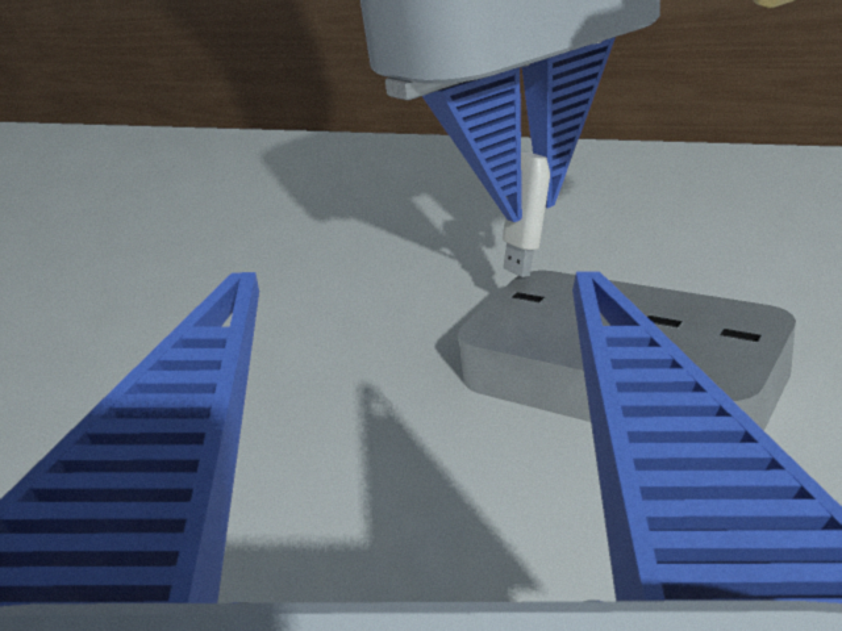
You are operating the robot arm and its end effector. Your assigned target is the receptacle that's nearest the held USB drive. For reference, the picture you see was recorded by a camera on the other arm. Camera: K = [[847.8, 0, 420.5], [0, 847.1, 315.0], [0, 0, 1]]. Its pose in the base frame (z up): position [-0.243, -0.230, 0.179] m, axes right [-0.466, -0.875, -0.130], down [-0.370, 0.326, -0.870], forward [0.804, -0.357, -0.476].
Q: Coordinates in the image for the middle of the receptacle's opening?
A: (528, 297)
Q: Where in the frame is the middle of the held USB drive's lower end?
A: (516, 272)
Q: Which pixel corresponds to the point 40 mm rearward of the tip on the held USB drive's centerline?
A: (530, 175)
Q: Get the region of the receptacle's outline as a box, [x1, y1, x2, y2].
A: [510, 291, 545, 303]
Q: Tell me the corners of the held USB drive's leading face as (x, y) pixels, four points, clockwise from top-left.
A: (502, 268), (510, 267), (530, 276), (521, 277)
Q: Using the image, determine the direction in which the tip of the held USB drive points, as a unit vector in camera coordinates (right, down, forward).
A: [-0.10, 0.93, 0.35]
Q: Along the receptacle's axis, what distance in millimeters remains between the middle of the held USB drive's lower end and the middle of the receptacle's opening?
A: 3.0 mm
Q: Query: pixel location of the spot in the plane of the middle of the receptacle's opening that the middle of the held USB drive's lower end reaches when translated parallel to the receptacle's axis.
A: (516, 279)
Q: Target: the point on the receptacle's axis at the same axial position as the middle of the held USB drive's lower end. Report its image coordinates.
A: (527, 290)
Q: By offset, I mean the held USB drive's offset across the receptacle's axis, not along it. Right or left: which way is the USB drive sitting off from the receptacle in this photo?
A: left
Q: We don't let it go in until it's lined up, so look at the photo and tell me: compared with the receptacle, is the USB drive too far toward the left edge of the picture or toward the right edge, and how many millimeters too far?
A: Toward the left edge, 3.9 mm
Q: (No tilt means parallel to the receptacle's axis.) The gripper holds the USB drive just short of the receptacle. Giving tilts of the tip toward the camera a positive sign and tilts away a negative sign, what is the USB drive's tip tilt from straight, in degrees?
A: +9°
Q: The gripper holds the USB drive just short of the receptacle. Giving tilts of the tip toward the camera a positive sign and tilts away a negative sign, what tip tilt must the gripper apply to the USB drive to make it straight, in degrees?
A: -9°
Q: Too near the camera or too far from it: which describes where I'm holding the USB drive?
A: Too far from it.
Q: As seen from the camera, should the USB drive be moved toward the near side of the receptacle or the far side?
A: near
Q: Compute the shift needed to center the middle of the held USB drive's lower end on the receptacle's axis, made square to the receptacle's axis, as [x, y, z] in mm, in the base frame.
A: [-16.4, 5.6, 0.0]
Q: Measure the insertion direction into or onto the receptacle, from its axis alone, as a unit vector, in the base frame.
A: [0.00, 0.00, -1.00]
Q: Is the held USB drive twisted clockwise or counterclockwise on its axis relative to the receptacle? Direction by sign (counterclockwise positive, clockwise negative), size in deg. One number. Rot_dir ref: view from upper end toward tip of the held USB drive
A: -21
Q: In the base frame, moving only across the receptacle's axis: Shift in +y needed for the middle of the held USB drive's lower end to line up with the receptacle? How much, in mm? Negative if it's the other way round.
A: 5.6
